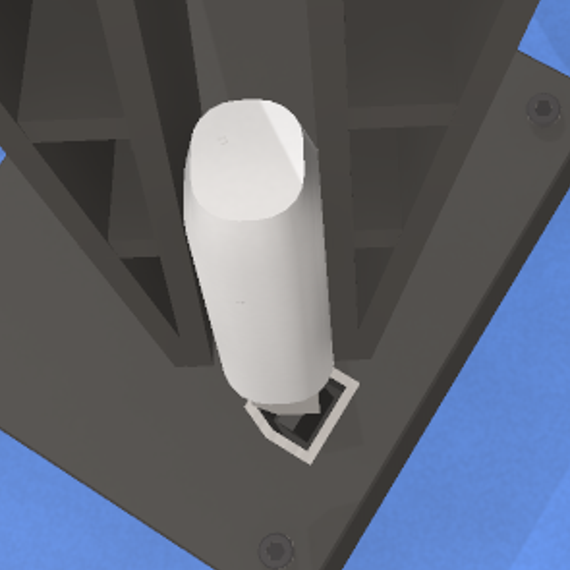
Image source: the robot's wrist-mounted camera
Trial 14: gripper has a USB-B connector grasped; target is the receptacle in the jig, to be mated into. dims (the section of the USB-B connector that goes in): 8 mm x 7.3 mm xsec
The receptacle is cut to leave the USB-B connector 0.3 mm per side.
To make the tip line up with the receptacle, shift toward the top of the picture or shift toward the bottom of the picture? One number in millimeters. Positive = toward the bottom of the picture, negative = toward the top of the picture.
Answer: 0.8

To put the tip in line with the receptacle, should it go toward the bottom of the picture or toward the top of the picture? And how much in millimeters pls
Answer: 0.8 mm down

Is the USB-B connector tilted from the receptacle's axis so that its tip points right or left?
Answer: left

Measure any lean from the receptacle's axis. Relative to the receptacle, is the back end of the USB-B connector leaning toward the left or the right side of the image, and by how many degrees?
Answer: Toward the right side, 6 degrees

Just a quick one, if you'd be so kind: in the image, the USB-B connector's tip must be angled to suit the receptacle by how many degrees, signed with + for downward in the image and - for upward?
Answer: -10°

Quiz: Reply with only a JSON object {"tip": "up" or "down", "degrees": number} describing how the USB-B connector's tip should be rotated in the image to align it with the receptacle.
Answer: {"tip": "up", "degrees": 10}

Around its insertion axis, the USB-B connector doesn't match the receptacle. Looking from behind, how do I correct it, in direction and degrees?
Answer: Clockwise by 35°

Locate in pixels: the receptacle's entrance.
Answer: (298, 401)

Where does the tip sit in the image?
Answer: (285, 380)

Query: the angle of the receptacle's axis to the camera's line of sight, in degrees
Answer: 12

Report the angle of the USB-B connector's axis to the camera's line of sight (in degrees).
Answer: 20

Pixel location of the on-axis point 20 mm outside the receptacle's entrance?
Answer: (268, 372)

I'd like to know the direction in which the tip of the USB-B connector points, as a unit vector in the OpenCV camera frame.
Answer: [0.03, 0.44, 0.90]

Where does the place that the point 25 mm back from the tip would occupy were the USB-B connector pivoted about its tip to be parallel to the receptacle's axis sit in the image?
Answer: (242, 337)

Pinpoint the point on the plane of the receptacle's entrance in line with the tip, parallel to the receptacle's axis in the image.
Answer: (300, 394)

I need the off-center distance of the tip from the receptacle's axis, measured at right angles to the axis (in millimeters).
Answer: 0.8
